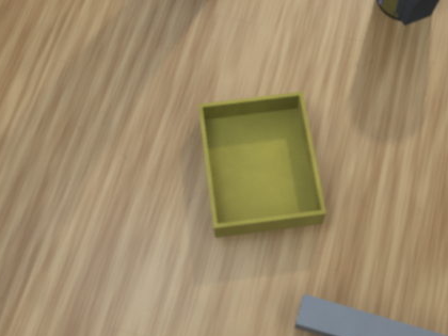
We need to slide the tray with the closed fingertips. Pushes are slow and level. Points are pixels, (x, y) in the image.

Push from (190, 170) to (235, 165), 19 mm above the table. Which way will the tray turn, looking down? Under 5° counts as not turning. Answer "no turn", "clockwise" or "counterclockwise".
no turn
